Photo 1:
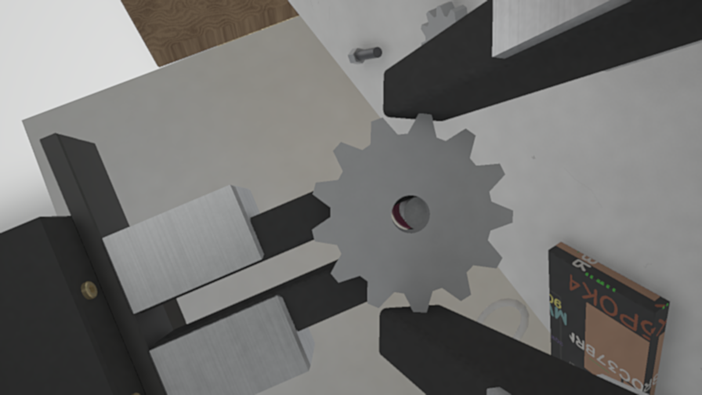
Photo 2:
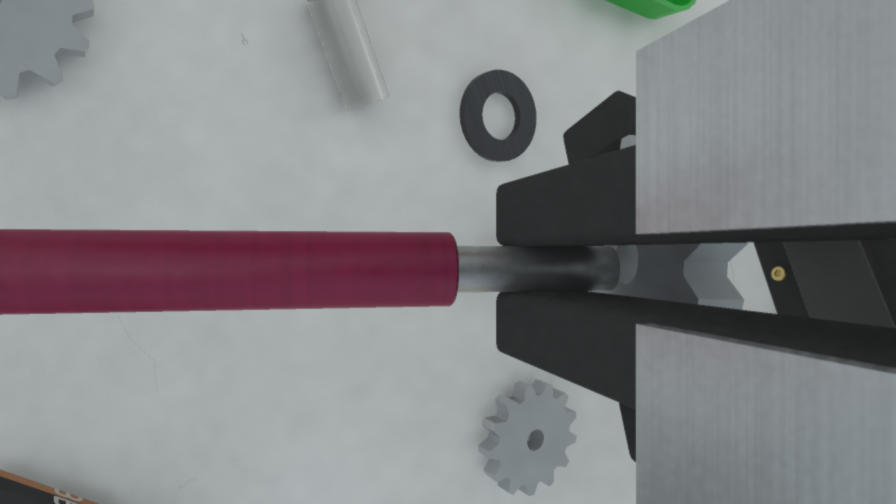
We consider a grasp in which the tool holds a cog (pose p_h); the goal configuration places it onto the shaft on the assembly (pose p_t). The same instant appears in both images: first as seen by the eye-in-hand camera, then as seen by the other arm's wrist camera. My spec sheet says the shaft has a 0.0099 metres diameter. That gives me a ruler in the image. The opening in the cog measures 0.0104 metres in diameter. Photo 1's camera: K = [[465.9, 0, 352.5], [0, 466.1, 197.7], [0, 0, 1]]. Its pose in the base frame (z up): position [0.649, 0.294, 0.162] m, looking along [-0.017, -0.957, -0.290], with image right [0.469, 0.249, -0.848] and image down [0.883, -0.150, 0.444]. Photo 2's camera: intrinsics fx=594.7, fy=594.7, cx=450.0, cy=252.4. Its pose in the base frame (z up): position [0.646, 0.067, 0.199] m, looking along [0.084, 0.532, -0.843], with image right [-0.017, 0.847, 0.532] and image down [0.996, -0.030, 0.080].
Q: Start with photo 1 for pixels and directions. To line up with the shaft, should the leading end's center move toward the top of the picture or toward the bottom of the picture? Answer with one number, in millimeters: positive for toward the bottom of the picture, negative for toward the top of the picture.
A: 0.5

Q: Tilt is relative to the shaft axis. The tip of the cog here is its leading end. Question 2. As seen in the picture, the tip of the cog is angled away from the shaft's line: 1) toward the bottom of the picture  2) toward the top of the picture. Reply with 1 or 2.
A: 2

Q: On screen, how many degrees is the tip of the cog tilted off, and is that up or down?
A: 2°, up

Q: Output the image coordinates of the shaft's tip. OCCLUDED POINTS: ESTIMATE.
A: (420, 213)

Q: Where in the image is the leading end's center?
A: (408, 211)

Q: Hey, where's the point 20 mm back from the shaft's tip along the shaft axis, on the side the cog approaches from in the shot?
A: (427, 217)

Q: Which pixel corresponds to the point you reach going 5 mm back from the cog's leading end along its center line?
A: (409, 213)

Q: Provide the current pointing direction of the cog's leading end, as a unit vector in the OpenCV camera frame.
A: [0.06, -0.04, 1.00]

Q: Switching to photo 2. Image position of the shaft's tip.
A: (609, 268)

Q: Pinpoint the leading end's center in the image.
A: (626, 259)

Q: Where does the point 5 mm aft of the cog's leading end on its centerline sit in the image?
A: (647, 260)

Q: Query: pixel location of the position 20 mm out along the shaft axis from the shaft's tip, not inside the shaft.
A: (690, 267)

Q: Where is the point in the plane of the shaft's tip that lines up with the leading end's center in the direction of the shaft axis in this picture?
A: (616, 259)

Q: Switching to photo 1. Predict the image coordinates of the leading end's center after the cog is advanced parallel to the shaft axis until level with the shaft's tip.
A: (408, 211)
